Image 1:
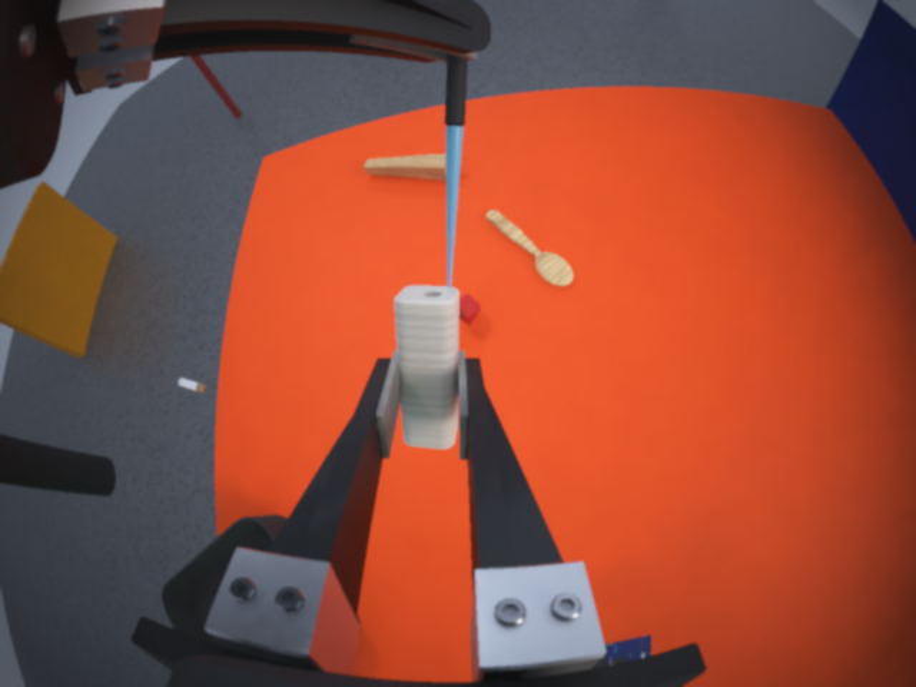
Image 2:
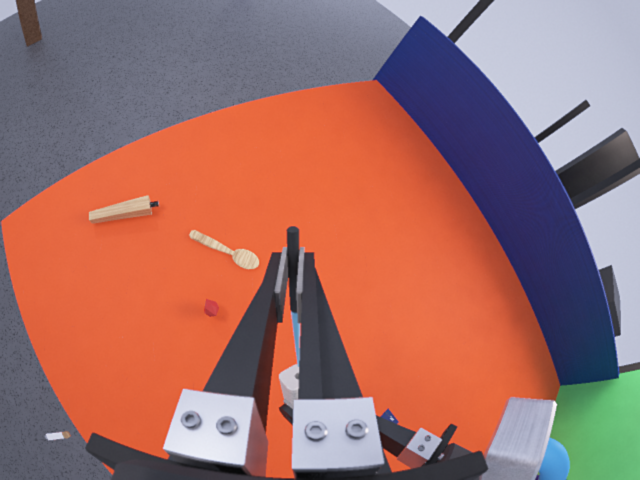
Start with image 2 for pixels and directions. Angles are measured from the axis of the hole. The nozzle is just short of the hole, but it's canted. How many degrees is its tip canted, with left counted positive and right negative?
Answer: +2°
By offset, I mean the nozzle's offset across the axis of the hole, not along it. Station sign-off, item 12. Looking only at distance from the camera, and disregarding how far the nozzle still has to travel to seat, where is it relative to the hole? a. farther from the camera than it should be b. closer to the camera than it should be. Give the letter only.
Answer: a
